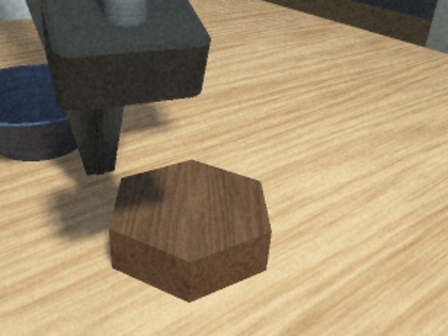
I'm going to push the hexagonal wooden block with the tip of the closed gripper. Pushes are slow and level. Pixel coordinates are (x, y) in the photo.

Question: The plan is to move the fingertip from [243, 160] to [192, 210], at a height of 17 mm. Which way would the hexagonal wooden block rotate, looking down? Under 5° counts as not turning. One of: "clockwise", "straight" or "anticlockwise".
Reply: straight
